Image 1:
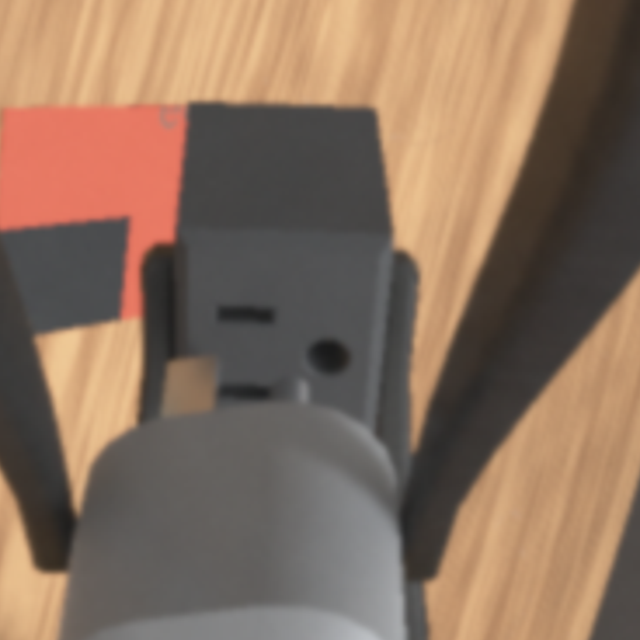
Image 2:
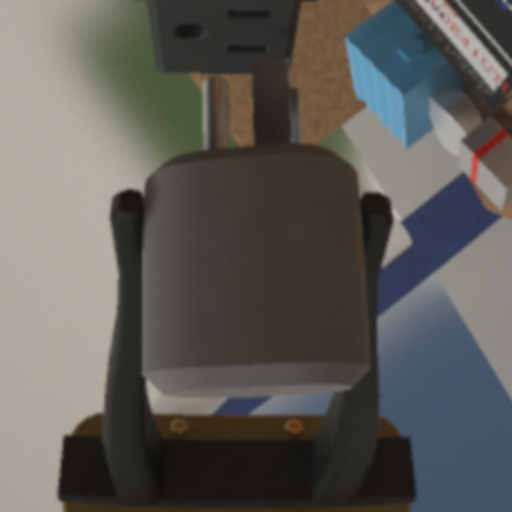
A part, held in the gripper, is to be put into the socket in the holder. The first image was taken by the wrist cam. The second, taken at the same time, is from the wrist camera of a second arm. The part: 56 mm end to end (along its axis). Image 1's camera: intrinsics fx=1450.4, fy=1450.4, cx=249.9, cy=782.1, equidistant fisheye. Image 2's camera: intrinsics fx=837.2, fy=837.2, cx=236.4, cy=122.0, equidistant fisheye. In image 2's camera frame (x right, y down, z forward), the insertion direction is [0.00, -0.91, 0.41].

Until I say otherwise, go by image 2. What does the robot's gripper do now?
Roll the part 12.7° clockwise, as seen from its tail end. Move the part 4.8 mm left. Then slide it straight in.
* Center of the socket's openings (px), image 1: (282,356)
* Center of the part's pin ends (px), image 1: (244,395)
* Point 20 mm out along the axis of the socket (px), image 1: (283,450)
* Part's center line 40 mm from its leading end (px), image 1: (231,614)
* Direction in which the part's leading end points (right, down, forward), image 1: [0.03, -0.78, 0.63]
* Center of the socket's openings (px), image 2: (221,32)
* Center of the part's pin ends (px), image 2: (247,77)
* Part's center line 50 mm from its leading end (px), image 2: (255,357)
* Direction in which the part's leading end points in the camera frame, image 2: [-0.02, -0.92, 0.39]
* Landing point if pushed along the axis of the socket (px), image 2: (247,33)
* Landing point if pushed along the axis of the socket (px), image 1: (245,354)
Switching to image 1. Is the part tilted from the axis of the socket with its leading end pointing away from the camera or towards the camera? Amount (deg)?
Away, 0.9°
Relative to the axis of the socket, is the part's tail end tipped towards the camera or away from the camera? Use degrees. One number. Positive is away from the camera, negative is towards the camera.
-0.9
